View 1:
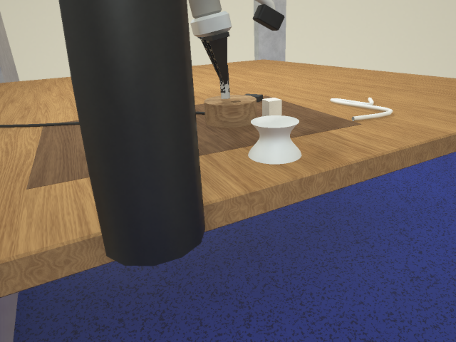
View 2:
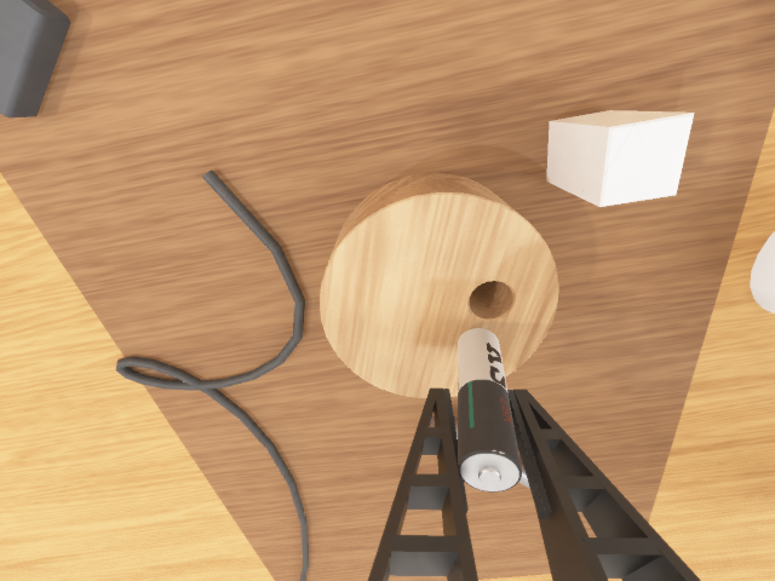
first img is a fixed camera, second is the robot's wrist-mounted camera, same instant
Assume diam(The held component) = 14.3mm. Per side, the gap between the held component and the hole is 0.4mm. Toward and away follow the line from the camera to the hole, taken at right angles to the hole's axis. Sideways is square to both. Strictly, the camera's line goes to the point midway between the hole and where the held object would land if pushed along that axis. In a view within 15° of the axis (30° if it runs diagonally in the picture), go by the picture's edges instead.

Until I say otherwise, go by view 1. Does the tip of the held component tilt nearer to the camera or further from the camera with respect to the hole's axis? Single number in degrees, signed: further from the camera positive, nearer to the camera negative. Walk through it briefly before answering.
If it were straight, the held component would be seen about 79° from end-on
It's seen about 89° from end-on
Its back end leans 89 - 79 = 10° further from the camera, so its tip points nearer to the camera
Answer: -10
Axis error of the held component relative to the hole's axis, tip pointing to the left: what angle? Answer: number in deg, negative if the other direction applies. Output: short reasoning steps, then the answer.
Tip at [225, 98]
20 mm back along its center line: [224, 85]
If it were straight, that would be at [225, 85]
The difference has a component of 0.4 px to the left
At about 0.66 px/mm, that's 0.4 / 0.66 = 0.6 mm
Its back end leans asin(0.6 / 20) = 2° that way, so its tip points to the right
Answer: -2
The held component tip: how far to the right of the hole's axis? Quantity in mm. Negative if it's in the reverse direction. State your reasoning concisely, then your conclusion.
Tip at [225, 98], hole at [235, 101]
Gap along the axis ≈ 4.5 mm
Pushed straight in, it lands at [225, 101]
Its miss has a component of 10.0 px to the left
Scale that way ≈ 0.65 px/mm
Offset = 10.0 / 0.65 = 15.4 mm
Answer: -15.4
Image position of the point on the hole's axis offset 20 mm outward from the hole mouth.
[235, 88]
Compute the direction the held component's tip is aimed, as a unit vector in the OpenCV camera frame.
[0.07, 0.97, 0.21]
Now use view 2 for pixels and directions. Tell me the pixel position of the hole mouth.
[491, 301]
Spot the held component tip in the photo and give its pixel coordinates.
[478, 344]
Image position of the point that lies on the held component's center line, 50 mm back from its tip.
[489, 473]
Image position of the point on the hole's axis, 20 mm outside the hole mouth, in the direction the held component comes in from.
[509, 335]
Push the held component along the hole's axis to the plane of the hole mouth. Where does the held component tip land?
[475, 337]
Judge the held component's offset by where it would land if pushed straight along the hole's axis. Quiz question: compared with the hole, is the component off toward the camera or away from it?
Away from it
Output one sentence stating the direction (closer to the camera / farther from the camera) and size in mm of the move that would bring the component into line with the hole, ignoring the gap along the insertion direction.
Move it 11.7 mm closer to the camera.
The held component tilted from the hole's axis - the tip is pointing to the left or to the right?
right
